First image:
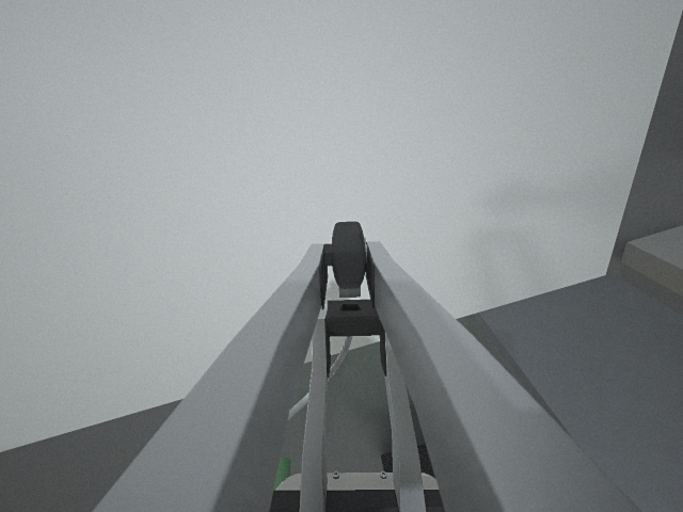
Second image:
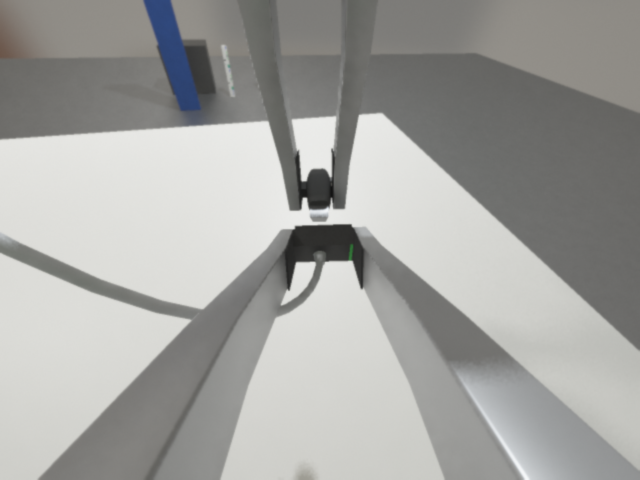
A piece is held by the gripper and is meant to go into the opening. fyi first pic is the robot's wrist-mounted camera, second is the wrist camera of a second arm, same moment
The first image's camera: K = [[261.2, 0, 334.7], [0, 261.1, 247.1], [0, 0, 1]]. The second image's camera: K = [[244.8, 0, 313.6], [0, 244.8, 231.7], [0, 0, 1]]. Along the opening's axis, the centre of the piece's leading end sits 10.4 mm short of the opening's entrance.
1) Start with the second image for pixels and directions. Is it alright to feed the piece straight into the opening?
Yes. It's lined up and straight, so slide it straight in.
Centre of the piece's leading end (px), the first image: [349, 294]
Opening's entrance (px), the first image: [350, 307]
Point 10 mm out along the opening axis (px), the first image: [349, 295]
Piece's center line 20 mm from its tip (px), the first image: [348, 267]
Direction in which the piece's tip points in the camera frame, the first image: [0.06, 0.82, 0.57]
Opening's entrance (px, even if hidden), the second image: [319, 232]
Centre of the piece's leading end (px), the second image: [319, 219]
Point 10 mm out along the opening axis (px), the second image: [319, 220]
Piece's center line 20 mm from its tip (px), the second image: [318, 197]
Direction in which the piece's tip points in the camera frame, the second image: [0.00, 0.77, -0.64]
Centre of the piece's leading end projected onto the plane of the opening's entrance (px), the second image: [319, 232]
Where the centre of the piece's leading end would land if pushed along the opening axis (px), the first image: [350, 307]
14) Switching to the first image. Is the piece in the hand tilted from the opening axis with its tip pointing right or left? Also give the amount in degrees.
0 degrees
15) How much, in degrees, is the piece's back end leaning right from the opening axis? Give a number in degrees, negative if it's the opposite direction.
0
